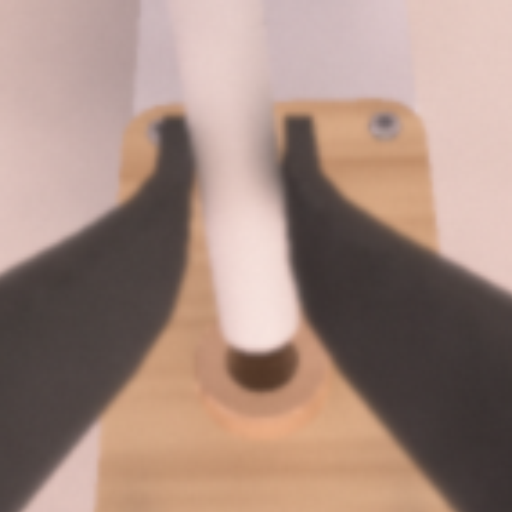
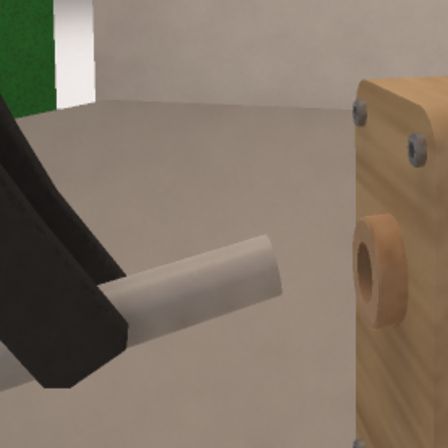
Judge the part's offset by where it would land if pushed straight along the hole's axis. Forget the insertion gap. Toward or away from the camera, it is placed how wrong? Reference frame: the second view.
Too much toward the camera

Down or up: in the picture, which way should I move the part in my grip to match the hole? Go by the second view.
down

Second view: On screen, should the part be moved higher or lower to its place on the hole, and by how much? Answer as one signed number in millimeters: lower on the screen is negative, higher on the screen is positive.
-2.8 mm

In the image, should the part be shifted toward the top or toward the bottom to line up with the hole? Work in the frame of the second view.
Toward the bottom

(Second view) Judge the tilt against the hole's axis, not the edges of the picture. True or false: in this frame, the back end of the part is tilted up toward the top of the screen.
False
